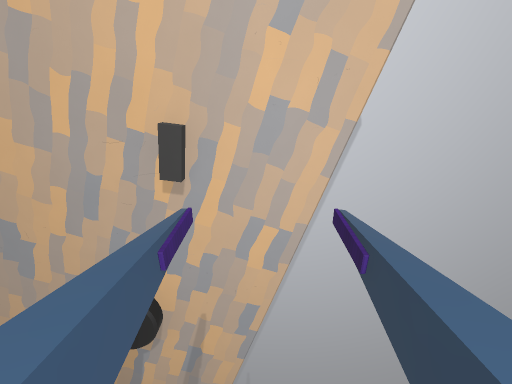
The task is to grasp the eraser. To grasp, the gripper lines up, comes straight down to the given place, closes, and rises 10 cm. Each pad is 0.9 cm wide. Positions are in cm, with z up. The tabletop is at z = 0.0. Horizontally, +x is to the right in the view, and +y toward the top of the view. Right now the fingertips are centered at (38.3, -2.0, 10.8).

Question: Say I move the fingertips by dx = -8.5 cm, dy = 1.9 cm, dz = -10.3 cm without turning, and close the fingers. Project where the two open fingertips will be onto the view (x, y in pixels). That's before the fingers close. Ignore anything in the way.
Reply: (129, 142) and (210, 142)

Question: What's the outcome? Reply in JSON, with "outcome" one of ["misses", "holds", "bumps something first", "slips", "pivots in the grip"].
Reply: {"outcome": "holds"}
